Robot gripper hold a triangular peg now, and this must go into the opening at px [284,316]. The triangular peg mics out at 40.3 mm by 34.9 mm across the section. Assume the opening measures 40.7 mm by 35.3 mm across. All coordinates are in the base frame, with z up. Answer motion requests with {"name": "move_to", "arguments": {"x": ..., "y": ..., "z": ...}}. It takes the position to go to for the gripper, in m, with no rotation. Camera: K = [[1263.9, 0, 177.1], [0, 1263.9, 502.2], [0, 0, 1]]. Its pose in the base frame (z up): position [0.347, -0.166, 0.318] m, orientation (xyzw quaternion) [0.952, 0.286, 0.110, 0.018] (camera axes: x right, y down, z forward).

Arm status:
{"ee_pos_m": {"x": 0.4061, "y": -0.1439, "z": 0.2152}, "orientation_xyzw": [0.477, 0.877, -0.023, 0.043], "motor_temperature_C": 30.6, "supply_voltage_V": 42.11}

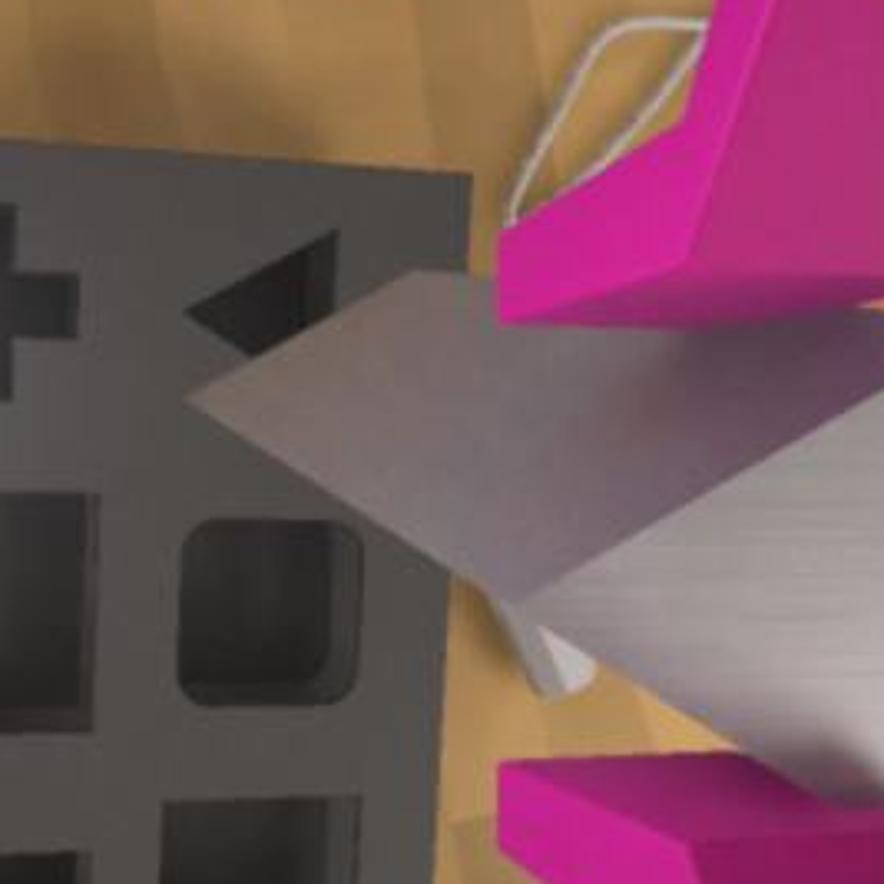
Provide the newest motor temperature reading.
30.6 C

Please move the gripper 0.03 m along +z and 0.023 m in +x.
{"name": "move_to", "arguments": {"x": 0.4291, "y": -0.1439, "z": 0.2452}}

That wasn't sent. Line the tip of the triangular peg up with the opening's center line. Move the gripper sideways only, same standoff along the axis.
{"name": "move_to", "arguments": {"x": 0.4114, "y": -0.1199, "z": 0.2152}}
